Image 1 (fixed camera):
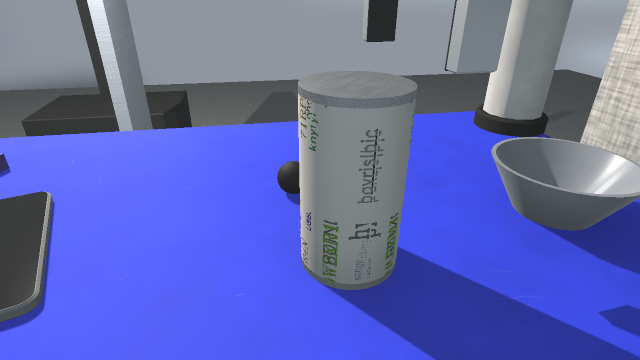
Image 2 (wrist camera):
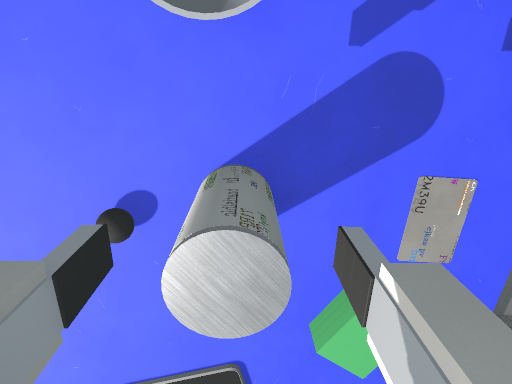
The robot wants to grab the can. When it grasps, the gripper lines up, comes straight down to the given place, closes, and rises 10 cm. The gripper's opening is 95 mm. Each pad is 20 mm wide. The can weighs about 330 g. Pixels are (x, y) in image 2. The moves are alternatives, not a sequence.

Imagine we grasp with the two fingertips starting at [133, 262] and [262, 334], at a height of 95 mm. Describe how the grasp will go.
It slips out as the fingers close.

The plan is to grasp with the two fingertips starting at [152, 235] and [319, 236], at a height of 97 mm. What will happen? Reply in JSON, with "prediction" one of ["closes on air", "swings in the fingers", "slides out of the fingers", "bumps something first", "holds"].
{"prediction": "holds"}

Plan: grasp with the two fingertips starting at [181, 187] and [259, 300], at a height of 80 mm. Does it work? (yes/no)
yes

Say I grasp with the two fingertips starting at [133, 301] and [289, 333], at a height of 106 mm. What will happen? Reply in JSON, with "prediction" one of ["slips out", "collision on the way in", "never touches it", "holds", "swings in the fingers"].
{"prediction": "slips out"}

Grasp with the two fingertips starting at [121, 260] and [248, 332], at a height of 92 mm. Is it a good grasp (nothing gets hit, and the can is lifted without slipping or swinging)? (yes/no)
no

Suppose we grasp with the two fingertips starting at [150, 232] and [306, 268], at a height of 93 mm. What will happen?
It's held firmly, and lifts cleanly.
